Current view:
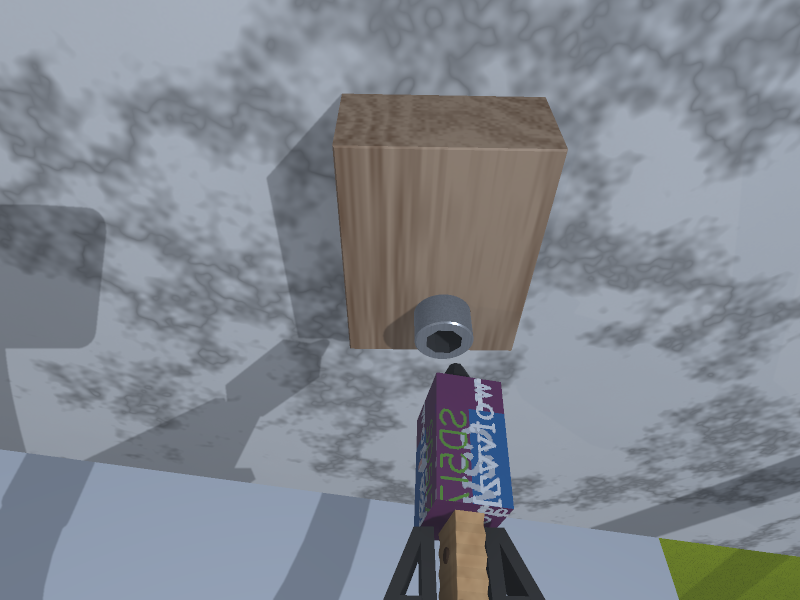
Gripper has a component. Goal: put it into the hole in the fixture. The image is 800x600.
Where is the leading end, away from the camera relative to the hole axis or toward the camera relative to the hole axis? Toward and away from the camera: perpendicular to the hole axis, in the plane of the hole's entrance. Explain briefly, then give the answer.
Leading end at (455, 367), hole at (444, 342)
Gap along the axis ≈ 10.5 mm
Pushed straight in, it lands at (452, 334)
Its miss has a component of 7.1 px toward the camera
Scale that way ≈ 2.43 px/mm
Offset = 7.1 / 2.43 = 2.9 mm
Final answer: Toward
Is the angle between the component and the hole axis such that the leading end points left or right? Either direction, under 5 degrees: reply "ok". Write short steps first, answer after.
Leading end at (455, 367)
30 mm back along its center line: (459, 486)
If it were straight, that would be at (466, 486)
The difference has a component of 6.9 px left
At about 4.91 px/mm, that's 6.9 / 4.91 = 1.4 mm
Its rear end leans asin(1.4 / 30) = 3° that way, so its leading end points right
Final answer: ok
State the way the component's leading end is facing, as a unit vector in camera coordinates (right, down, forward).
[0.05, -0.72, 0.69]
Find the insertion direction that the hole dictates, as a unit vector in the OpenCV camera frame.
[0.00, -0.72, 0.69]
